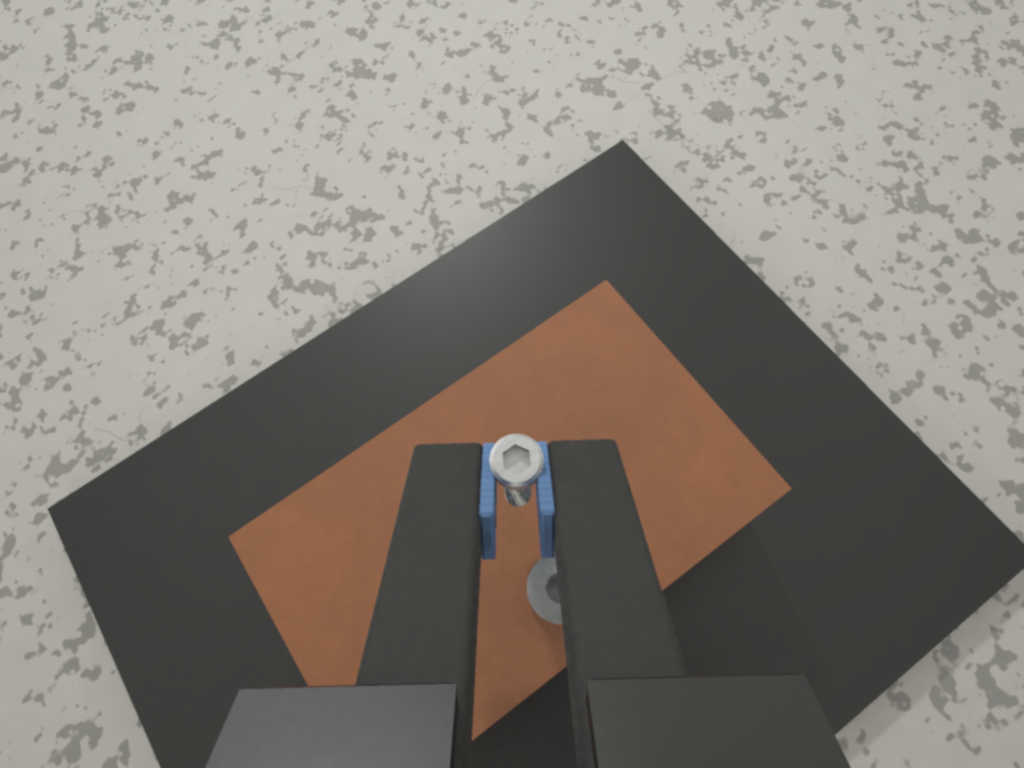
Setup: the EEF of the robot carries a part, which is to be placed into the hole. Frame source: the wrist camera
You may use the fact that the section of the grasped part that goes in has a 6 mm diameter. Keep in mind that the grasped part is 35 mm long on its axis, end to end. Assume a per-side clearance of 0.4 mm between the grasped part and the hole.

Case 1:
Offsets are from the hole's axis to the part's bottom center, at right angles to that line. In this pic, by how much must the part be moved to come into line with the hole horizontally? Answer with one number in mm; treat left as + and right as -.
-9.2 mm
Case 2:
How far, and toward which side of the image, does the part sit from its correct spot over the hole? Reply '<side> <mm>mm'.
left 9.2mm
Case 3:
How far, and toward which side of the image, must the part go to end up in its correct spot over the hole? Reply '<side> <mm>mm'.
right 9.2mm
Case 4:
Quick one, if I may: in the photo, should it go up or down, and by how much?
Down, 19.7 mm
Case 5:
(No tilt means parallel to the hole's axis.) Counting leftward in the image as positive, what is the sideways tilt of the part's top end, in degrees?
-2°
